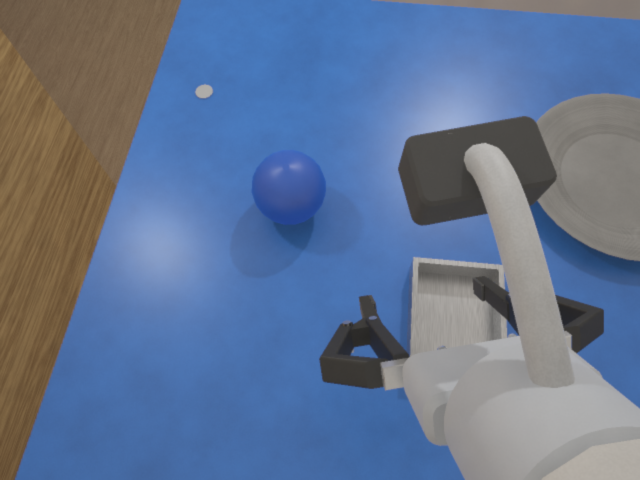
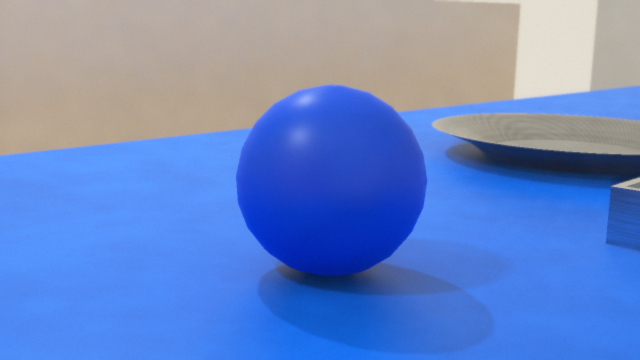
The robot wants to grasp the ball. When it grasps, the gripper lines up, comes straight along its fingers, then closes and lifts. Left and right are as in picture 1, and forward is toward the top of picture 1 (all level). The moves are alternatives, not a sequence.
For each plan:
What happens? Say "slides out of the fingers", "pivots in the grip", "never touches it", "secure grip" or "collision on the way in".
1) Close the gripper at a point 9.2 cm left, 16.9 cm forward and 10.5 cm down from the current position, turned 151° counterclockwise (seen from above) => slides out of the fingers
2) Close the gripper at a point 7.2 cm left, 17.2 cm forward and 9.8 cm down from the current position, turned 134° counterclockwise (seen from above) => never touches it
